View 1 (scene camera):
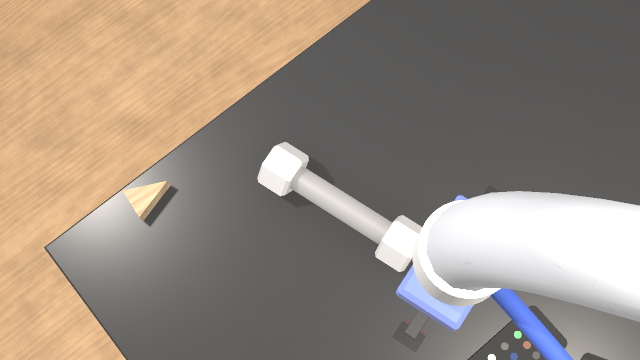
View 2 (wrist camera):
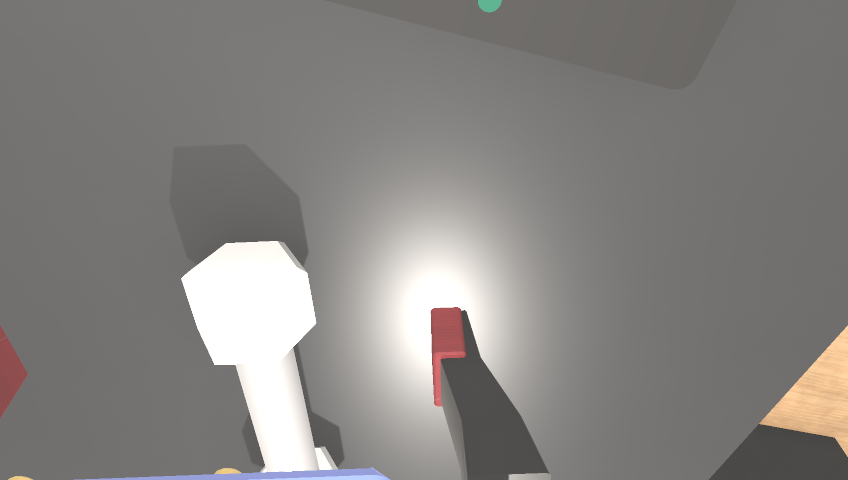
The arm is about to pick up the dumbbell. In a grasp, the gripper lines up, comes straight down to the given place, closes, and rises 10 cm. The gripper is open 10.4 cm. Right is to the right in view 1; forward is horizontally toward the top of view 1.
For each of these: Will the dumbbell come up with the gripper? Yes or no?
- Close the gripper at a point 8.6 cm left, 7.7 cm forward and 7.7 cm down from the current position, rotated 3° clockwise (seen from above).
Yes
